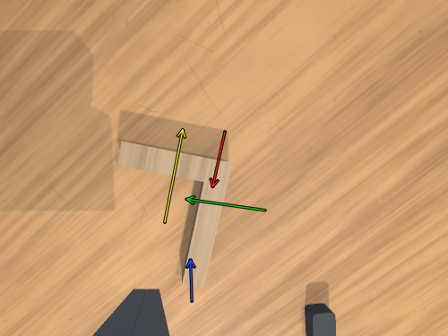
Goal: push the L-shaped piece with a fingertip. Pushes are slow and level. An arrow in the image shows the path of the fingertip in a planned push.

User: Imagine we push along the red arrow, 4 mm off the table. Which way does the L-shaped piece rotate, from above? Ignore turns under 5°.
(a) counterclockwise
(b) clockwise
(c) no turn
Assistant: b
